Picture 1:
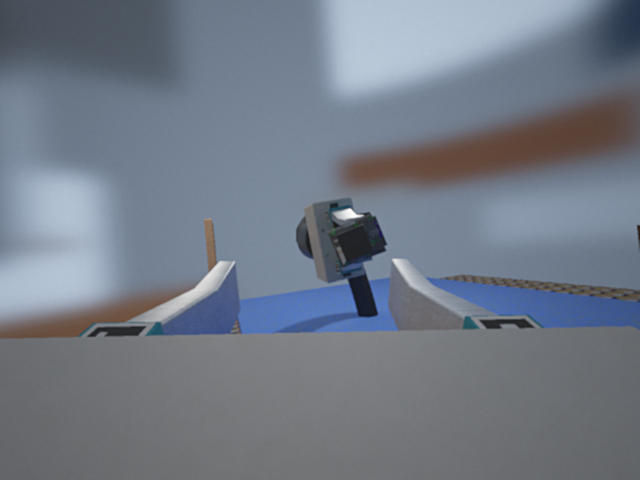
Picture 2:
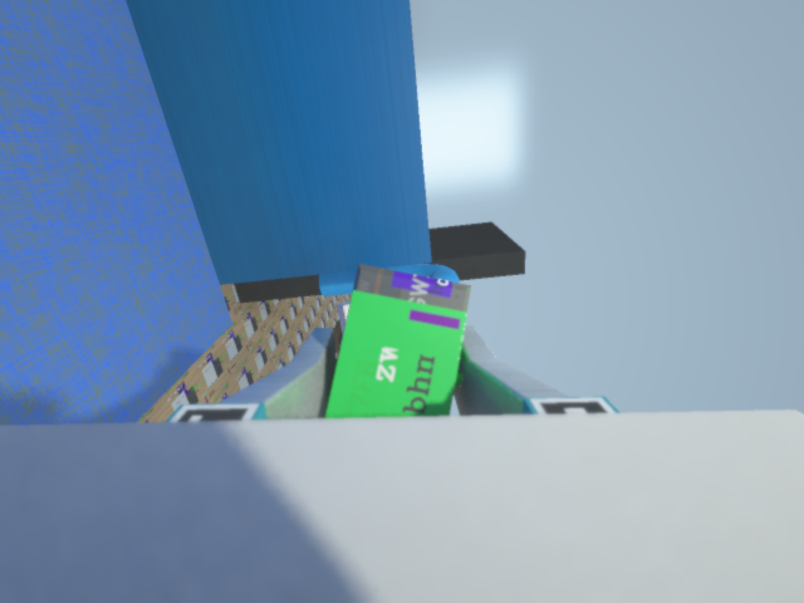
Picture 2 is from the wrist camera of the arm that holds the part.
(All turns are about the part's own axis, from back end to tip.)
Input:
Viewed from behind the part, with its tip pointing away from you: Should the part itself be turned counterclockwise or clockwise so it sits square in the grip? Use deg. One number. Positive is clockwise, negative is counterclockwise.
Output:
-12

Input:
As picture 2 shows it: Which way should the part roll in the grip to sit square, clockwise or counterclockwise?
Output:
Counterclockwise

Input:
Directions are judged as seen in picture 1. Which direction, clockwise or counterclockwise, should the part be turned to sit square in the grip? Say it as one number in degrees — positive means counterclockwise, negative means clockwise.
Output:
-12
